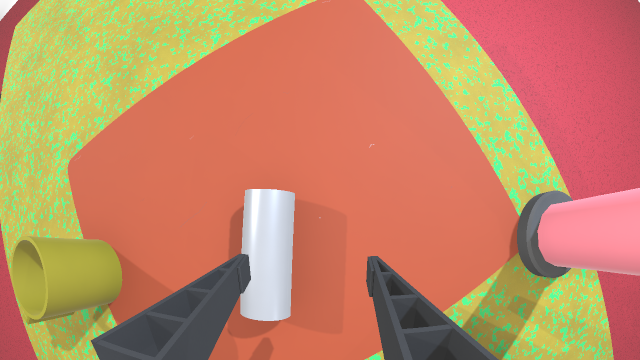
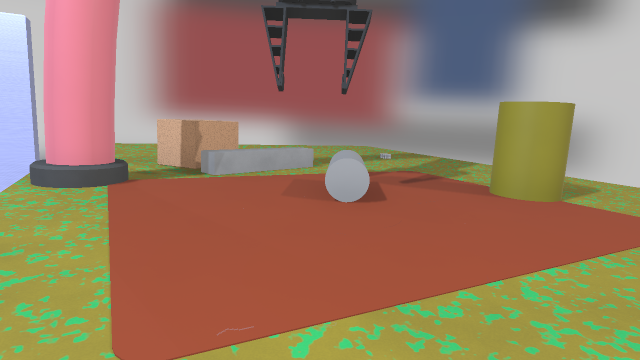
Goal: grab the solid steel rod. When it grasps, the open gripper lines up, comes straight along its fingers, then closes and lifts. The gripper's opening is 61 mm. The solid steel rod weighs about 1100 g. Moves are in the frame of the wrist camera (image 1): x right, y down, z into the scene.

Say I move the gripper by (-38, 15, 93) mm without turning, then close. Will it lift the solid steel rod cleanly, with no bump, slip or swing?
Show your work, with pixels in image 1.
Open fingertips: (233, 250) and (303, 253)
Their height above the table: 14 mm
Way in: clear.
The fingers overlap it by 32 mm from their tips.
Width at the pads: 41 mm
Once gripped, the pads press on it head-on.
Weight: about 1100 g
Center of mass: (266, 254)
The pads can hold that.
Answer: Yes.

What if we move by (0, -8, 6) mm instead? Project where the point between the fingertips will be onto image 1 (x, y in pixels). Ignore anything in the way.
(308, 252)

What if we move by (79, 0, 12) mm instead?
(442, 257)
